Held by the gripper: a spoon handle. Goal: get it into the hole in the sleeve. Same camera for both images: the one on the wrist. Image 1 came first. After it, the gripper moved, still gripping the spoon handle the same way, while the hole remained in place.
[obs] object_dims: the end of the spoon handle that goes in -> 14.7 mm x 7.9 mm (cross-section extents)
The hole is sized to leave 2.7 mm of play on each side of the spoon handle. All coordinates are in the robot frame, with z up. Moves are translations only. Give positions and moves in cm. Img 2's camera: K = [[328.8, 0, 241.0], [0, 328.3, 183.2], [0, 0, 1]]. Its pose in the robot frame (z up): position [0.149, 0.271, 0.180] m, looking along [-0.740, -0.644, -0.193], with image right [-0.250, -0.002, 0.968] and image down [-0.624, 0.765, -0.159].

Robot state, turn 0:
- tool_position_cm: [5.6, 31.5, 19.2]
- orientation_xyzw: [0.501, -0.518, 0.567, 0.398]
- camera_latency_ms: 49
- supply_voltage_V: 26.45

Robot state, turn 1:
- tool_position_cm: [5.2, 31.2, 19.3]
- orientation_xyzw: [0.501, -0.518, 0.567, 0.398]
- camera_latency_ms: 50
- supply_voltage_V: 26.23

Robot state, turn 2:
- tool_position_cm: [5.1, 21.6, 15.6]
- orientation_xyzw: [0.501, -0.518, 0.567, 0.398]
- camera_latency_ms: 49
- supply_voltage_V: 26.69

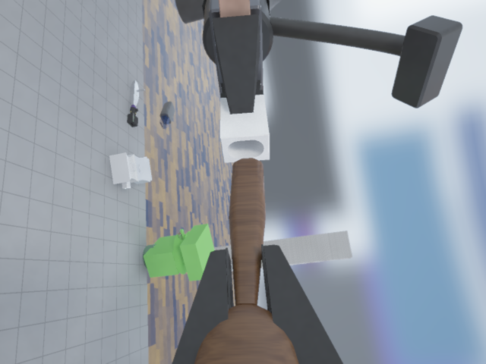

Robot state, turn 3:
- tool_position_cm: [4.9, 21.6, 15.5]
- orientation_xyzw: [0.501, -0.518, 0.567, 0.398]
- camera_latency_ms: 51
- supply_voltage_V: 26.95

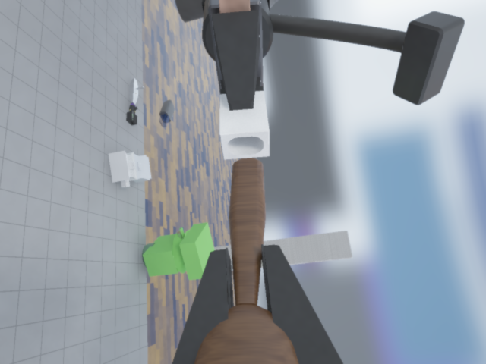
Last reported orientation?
[0.501, -0.518, 0.567, 0.398]

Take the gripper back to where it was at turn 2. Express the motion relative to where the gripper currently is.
[0.2, 0.0, 0.1]
